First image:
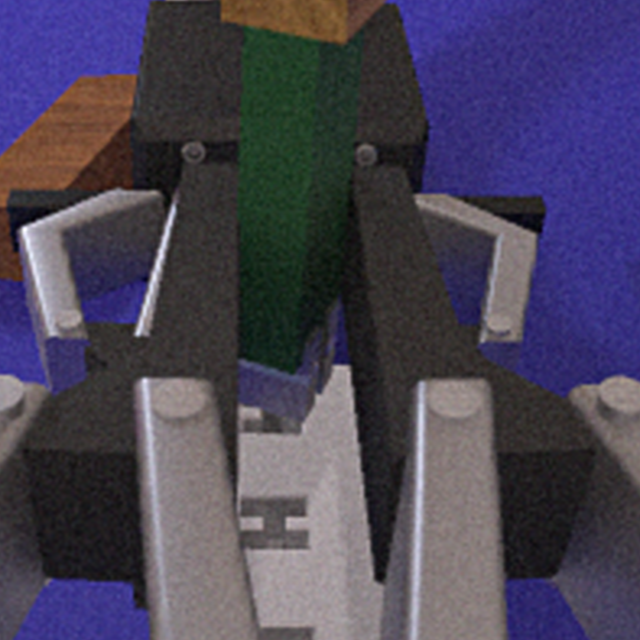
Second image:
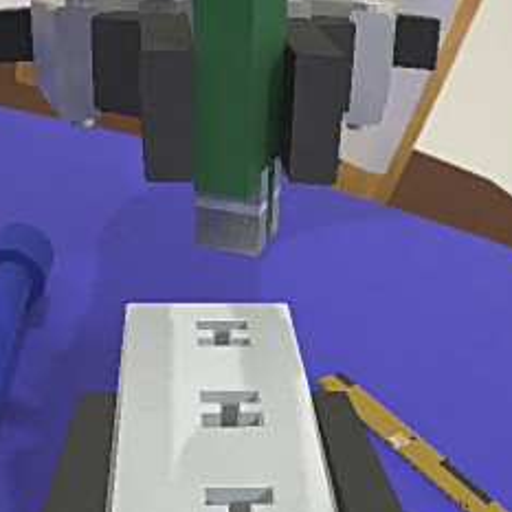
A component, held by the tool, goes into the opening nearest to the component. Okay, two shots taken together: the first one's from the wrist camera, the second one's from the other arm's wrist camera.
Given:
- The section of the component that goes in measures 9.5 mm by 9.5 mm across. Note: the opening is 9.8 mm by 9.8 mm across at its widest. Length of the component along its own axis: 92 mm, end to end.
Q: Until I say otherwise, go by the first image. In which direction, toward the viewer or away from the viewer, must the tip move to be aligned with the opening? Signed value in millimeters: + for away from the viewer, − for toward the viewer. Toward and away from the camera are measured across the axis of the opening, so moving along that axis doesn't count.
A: 3
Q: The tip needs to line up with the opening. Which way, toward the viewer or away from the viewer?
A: away
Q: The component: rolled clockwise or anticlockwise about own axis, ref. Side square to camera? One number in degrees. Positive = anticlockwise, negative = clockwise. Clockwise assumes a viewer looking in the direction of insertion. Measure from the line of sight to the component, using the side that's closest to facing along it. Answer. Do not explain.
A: -20
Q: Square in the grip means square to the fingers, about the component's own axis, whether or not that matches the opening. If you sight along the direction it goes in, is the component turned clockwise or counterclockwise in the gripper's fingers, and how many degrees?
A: Clockwise, 24 degrees
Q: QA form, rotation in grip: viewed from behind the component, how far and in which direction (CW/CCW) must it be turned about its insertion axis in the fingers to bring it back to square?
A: 24° CCW
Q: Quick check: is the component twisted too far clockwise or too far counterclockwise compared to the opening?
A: clockwise
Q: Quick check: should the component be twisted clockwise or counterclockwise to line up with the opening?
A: counterclockwise
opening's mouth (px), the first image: (274, 522)
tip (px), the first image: (283, 390)
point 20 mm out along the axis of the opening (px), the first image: (280, 425)
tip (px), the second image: (237, 238)
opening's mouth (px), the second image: (230, 407)
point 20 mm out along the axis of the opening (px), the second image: (236, 301)
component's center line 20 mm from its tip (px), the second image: (240, 108)
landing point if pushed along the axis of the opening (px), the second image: (229, 396)
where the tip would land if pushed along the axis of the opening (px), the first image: (274, 537)
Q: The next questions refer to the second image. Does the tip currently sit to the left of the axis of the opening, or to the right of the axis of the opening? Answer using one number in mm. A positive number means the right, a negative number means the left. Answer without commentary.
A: 0
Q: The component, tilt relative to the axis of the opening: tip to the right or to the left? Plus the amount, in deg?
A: 1 degree right
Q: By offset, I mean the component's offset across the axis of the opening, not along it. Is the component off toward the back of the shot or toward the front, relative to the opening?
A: Toward the back
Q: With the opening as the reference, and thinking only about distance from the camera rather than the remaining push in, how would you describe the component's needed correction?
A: Closer to the camera
